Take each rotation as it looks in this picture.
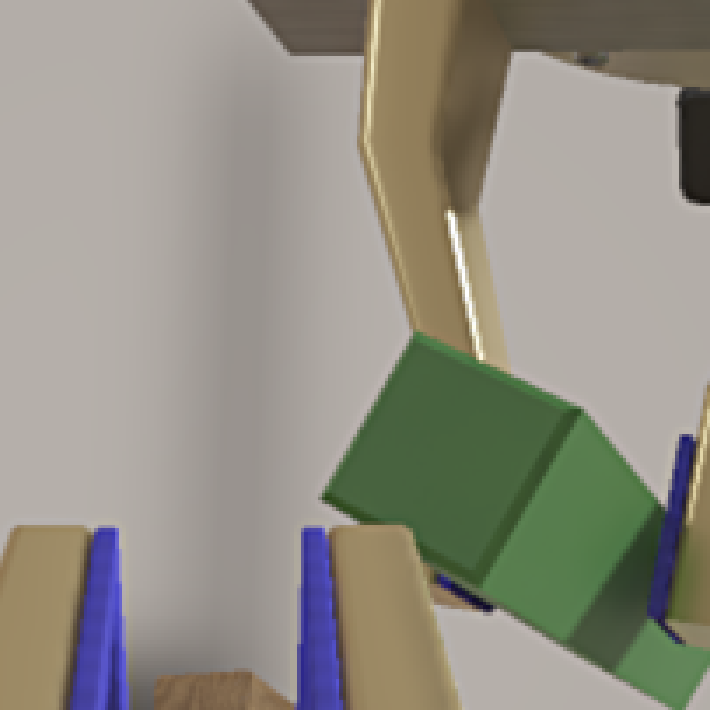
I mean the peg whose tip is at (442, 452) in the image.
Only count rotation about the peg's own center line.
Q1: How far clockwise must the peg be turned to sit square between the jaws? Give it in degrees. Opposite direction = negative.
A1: -20
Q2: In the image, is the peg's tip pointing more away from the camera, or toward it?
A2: toward
